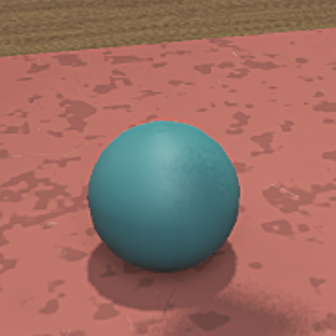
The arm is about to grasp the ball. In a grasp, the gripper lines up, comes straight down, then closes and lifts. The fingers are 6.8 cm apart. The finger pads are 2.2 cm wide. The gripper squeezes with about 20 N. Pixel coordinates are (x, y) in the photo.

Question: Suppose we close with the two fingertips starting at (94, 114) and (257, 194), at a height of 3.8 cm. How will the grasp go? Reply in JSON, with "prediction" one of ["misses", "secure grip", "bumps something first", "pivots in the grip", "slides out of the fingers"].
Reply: {"prediction": "slides out of the fingers"}
